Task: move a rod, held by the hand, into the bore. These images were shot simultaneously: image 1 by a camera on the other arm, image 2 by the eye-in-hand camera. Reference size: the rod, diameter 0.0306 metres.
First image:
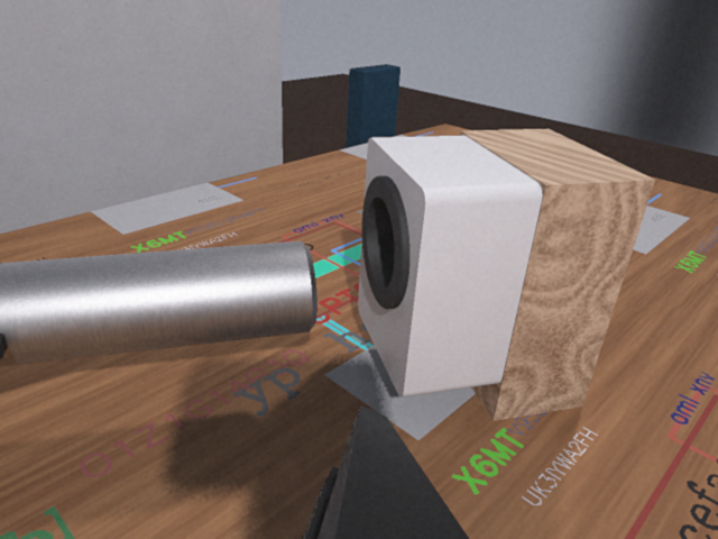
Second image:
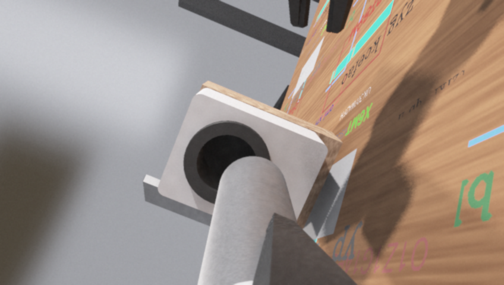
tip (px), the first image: (309, 286)
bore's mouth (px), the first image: (379, 243)
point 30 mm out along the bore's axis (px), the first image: (290, 249)
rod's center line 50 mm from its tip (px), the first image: (153, 300)
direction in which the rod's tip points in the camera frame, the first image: [0.97, -0.09, 0.24]
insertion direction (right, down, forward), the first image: [0.97, -0.08, 0.24]
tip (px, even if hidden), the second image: (252, 187)
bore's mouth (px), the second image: (226, 164)
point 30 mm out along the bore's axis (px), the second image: (223, 181)
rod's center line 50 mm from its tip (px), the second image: (254, 230)
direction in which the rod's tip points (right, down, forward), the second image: [0.00, -0.19, 0.98]
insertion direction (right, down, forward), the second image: [0.00, -0.18, 0.98]
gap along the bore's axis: 23.7 mm
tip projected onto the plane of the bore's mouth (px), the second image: (252, 174)
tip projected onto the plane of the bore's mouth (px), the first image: (377, 280)
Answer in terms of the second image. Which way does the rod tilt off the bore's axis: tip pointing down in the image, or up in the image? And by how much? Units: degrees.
0 deg
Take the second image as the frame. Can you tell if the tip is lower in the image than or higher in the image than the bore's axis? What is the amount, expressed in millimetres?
lower, 5.0 mm
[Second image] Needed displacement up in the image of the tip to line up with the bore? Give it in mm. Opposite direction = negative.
+5.0
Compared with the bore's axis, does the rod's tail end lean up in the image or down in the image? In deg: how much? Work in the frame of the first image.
0 deg
